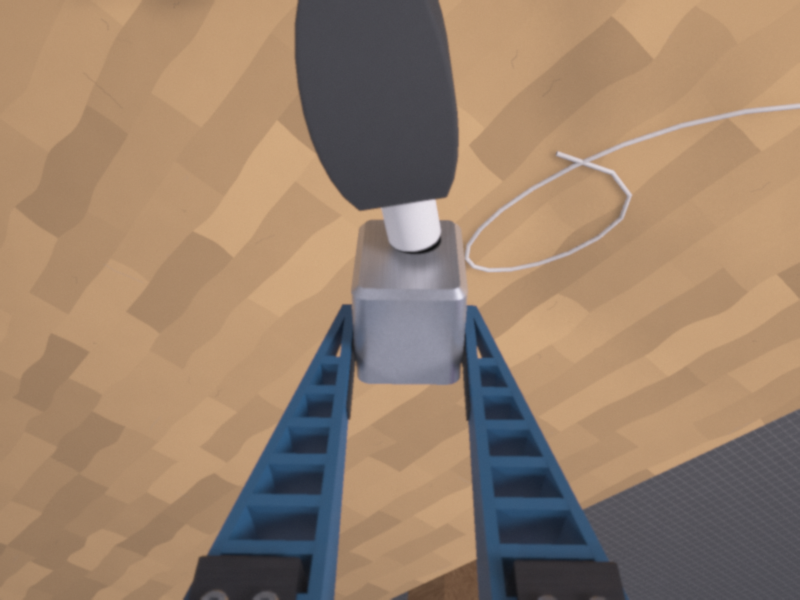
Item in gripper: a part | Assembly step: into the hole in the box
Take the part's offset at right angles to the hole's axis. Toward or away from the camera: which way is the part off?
Toward the camera

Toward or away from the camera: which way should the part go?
Away from the camera

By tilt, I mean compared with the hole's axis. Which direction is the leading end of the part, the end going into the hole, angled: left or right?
right

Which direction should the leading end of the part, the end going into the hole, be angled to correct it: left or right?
left

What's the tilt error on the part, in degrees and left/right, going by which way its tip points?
10.5° right
